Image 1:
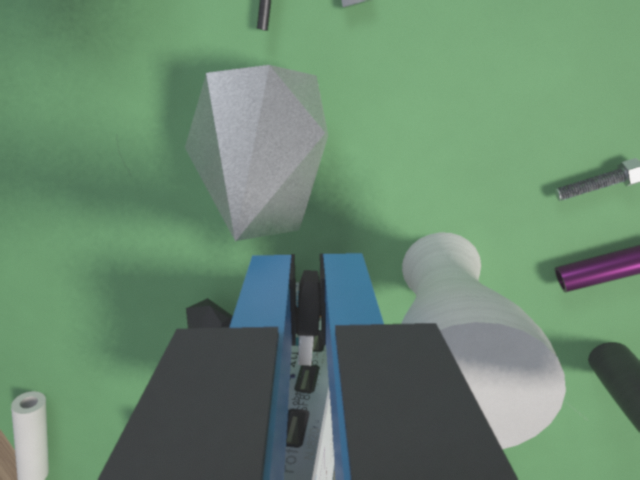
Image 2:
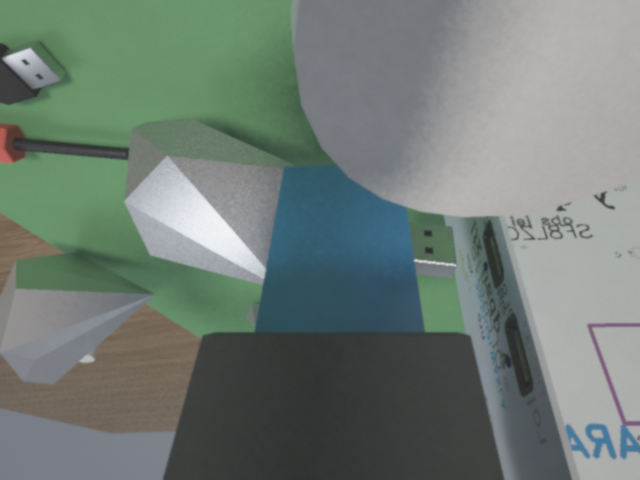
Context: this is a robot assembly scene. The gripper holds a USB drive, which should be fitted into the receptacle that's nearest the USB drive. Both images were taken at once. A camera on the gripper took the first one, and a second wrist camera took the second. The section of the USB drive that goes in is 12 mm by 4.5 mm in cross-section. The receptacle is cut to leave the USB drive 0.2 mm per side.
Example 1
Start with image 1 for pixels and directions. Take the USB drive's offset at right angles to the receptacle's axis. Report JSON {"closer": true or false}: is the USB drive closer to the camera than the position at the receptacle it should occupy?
{"closer": false}
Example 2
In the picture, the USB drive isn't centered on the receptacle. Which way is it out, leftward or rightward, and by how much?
Leftward, 1 mm
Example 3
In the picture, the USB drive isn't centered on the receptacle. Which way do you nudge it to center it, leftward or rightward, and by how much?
Rightward, 1 mm
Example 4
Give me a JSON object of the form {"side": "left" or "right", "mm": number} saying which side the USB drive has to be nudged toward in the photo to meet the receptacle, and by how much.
{"side": "right", "mm": 1}
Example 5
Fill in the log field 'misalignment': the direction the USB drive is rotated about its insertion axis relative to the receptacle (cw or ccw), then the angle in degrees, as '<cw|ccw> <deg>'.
ccw 10
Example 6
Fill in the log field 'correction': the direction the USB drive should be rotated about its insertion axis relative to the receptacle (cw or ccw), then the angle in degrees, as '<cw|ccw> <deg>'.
cw 10
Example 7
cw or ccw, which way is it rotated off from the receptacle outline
ccw
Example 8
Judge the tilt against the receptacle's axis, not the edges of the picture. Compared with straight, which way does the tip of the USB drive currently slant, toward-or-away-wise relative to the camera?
Toward the camera
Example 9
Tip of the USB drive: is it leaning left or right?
Left.
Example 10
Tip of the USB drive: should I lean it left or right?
Right.
